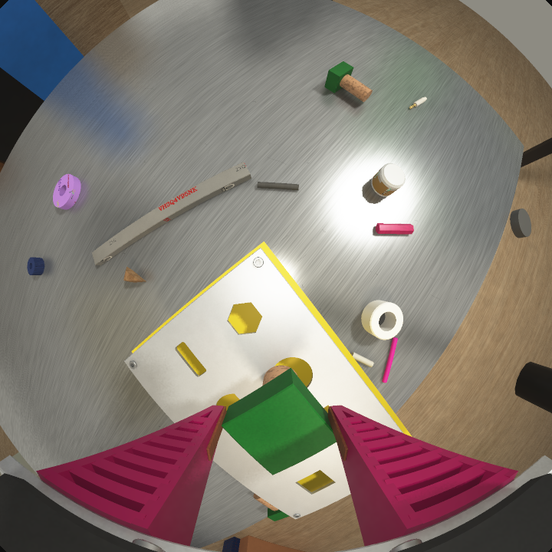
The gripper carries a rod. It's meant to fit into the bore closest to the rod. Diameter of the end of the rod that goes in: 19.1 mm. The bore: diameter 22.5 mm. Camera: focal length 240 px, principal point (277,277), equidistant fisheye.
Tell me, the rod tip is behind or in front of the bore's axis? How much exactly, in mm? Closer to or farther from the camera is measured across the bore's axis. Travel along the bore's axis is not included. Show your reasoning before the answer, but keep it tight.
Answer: Tip at (281,381), bore at (292,376)
Gap along the axis ≈ 0.3 mm
Pushed straight in, it lands at (280,381)
Its miss has a component of 3.8 px away from the viewer
Scale that way ≈ 1.65 px/mm
Offset = 3.8 / 1.65 = 2.3 mm
Answer: Behind, 2.3 mm
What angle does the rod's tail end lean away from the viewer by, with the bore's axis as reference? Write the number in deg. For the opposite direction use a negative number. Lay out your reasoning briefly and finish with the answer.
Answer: If it were straight, the rod would be seen about 25° from end-on
It's seen about 24° from end-on
Its tail end leans 25 - 24 = 1° toward the viewer, so its tip points away from the viewer
Answer: -1
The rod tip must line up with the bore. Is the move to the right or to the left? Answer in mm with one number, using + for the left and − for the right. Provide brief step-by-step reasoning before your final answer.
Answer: Tip at (281,381), bore at (292,376)
Gap along the axis ≈ 0.3 mm
Pushed straight in, it lands at (280,381)
Its miss has a component of 11.5 px to the left
Scale that way ≈ 1.86 px/mm
Offset = 11.5 / 1.86 = 6.2 mm
Answer: -6.2
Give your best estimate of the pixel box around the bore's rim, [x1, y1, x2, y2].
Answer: [271, 357, 312, 394]
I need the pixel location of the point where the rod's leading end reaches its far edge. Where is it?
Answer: (282,396)
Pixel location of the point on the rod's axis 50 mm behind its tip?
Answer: (281,436)
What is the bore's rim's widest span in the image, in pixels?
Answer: 42 px
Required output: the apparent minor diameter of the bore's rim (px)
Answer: 37 px
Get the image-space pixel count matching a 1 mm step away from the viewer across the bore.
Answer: 1.7
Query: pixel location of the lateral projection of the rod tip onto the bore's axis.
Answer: (292,376)
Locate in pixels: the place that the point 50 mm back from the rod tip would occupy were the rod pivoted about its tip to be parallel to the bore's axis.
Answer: (282,437)
